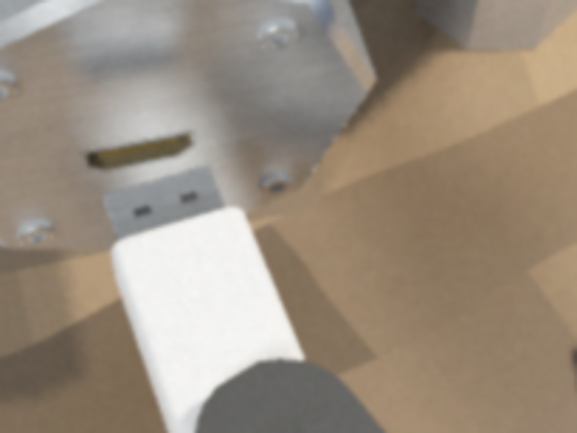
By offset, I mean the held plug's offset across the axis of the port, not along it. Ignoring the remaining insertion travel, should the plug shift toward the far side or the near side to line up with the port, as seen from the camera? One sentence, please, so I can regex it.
It should shift toward the far side.
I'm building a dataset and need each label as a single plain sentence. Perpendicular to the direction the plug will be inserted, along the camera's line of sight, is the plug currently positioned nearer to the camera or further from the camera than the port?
It is positioned nearer to the camera.
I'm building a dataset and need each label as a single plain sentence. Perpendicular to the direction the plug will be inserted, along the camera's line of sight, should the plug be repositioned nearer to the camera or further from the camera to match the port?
It should be repositioned further from the camera.
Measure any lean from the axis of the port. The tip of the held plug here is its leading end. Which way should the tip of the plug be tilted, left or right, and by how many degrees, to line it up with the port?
Right, 5.8 degrees
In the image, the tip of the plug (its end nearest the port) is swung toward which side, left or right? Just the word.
left
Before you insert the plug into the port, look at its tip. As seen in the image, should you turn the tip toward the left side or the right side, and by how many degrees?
The right side, 5.8 degrees
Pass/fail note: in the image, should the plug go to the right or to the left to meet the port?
To the left
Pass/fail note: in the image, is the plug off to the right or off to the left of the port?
Off to the right
